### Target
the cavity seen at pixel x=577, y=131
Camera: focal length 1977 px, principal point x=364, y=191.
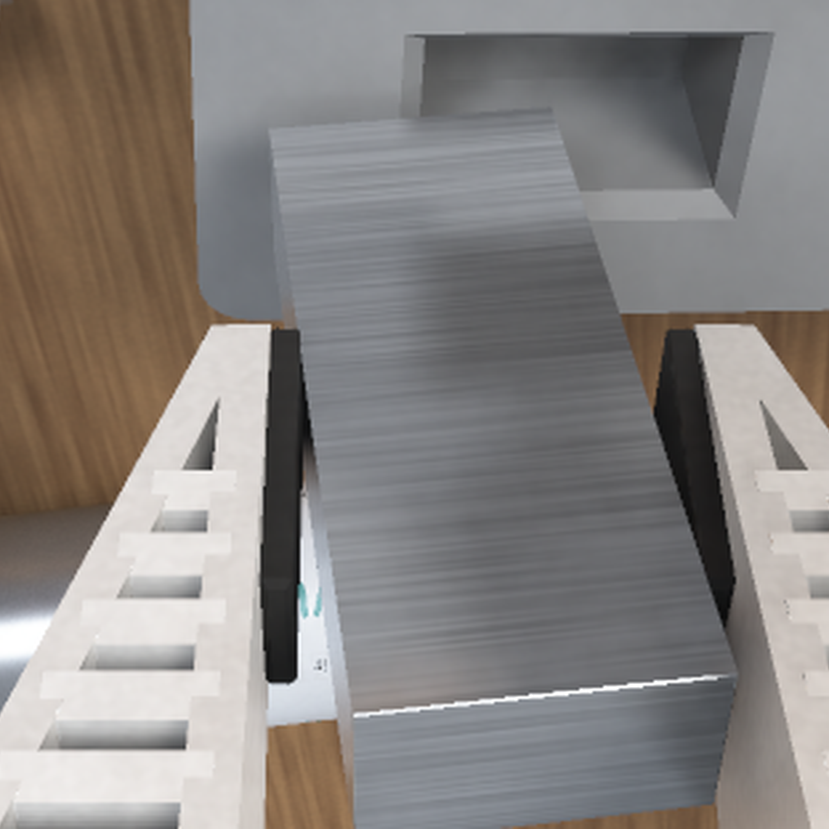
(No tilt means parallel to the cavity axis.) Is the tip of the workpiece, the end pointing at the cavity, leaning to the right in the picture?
No
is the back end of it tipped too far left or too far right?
right
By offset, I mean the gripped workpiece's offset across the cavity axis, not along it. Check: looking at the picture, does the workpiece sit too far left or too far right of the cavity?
Too far left
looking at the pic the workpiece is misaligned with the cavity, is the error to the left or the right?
to the left
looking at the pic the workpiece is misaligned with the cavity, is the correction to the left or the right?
to the right
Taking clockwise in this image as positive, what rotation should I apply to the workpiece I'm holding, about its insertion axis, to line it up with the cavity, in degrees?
+2°
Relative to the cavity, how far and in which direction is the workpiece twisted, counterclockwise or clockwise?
It's twisted 2° counterclockwise.
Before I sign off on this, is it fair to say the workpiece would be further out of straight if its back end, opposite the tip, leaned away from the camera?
No
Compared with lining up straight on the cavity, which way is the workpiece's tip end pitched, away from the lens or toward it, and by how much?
Away from the lens, 2°
